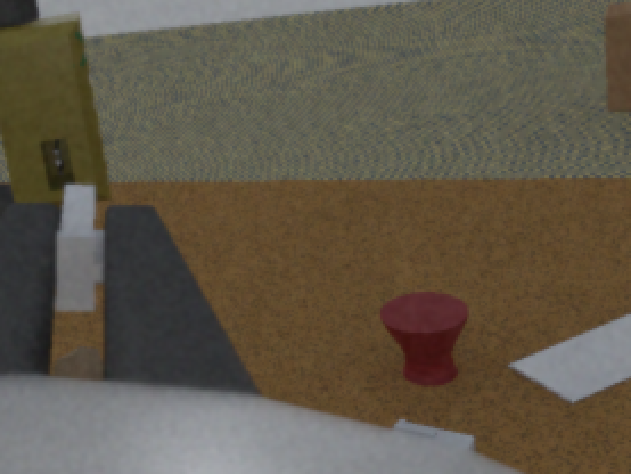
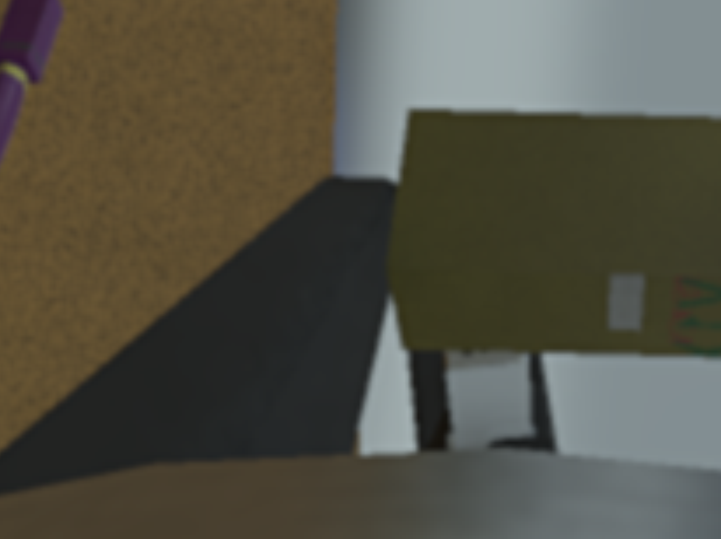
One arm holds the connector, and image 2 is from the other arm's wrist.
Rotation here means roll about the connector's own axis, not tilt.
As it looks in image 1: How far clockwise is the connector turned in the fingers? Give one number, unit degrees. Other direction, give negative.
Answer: 0
